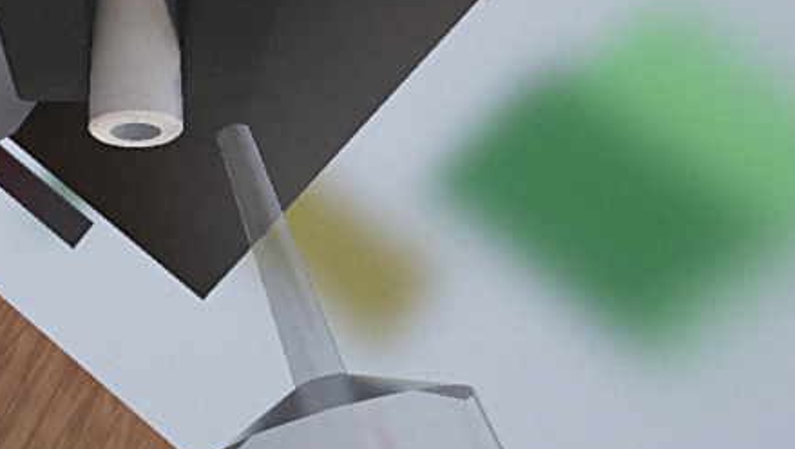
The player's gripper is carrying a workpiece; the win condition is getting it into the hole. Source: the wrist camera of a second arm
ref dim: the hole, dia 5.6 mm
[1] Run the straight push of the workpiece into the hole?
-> No. Tilt the workpiece's rear end 12 deg to the left and 13 deg further from the camera, pivoting on its tip. Shift the workpiece 9.7 mm to the left and 9.2 mm further from the camera. Then guide it straight in.
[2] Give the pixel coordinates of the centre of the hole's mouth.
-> (135, 132)
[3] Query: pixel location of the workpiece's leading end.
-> (232, 133)
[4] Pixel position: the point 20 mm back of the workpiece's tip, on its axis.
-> (313, 359)
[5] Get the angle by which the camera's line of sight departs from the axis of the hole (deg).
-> 69 deg
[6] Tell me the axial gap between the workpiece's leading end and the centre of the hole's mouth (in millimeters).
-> 3.9 mm
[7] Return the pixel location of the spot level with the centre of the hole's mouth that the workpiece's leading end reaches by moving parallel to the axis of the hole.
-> (229, 94)
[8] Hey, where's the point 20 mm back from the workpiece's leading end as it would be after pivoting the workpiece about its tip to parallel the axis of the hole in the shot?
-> (251, 374)
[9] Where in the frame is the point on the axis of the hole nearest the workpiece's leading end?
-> (135, 166)
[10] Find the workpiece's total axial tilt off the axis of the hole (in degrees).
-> 17 deg
